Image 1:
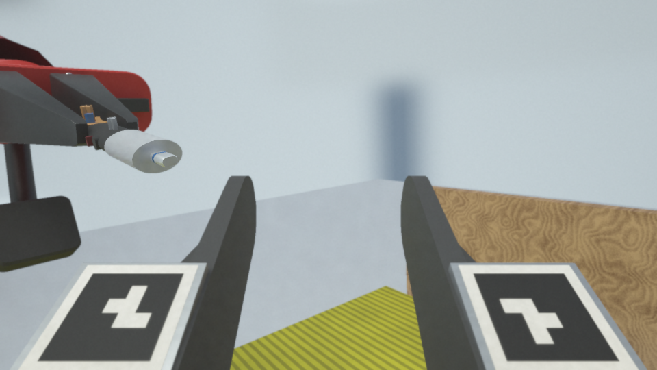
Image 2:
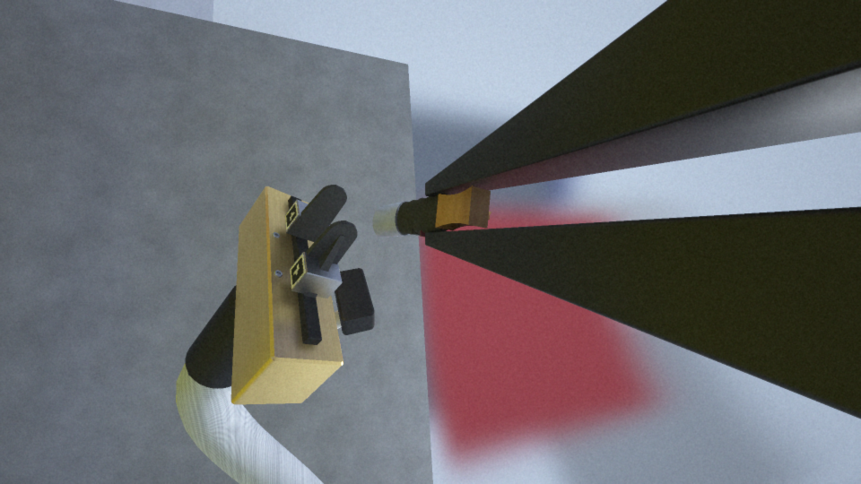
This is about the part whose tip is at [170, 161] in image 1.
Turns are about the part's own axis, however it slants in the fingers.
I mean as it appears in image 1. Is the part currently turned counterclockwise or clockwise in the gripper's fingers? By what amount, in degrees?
Counterclockwise, 7.0°

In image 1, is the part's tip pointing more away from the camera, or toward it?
Toward

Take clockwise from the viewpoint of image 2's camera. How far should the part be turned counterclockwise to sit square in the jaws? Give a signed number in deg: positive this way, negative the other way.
7.0
